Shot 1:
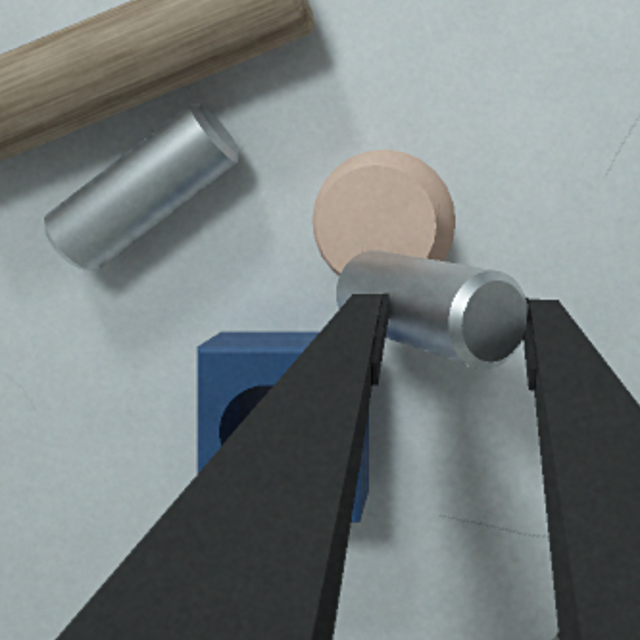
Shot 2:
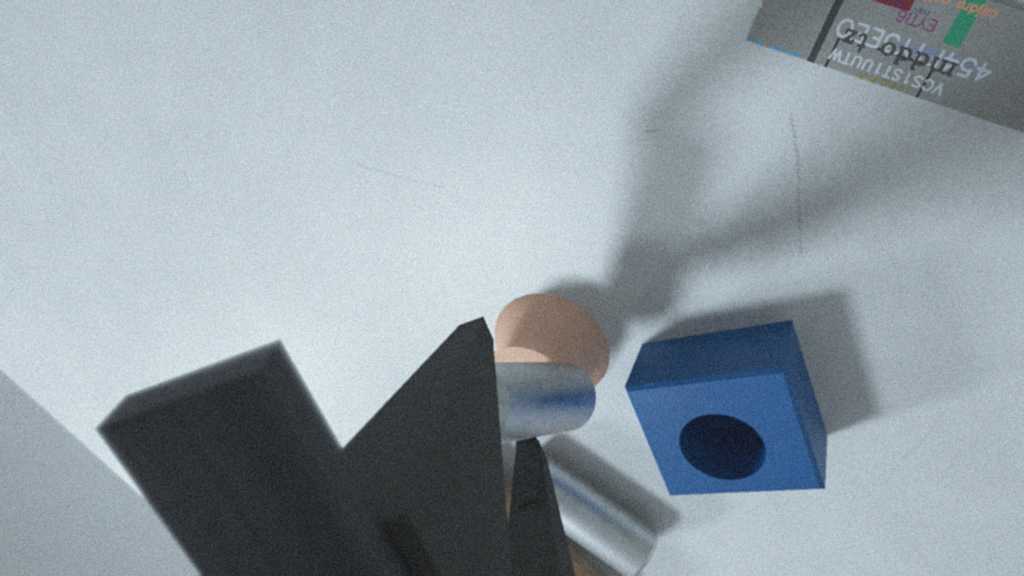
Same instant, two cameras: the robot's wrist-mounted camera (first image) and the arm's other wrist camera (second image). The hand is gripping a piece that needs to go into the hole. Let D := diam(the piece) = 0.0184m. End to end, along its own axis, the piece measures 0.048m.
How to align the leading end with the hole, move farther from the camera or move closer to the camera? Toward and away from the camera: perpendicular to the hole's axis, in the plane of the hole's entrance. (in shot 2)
farther

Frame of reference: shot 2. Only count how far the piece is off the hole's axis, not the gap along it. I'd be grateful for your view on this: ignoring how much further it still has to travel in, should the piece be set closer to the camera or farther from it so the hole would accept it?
farther

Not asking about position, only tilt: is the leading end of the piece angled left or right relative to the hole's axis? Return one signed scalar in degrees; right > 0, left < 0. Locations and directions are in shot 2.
17

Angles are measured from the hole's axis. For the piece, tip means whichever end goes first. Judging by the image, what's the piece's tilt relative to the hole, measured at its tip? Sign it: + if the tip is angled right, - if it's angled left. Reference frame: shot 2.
17°

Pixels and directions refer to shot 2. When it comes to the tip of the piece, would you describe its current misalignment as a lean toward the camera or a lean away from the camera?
Away

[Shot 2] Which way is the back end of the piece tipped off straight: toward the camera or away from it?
The back end is tipped toward the camera.
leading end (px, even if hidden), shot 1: [368, 289]
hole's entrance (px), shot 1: [266, 432]
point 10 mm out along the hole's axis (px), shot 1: [256, 444]
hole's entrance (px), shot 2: [721, 447]
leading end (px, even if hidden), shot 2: [567, 396]
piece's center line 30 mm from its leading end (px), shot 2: [511, 401]
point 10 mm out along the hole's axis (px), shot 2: [716, 473]
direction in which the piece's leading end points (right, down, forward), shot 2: [0.51, 0.08, 0.86]
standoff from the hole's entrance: 0.4 cm
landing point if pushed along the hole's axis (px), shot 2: [572, 386]
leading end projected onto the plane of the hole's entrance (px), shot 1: [370, 287]
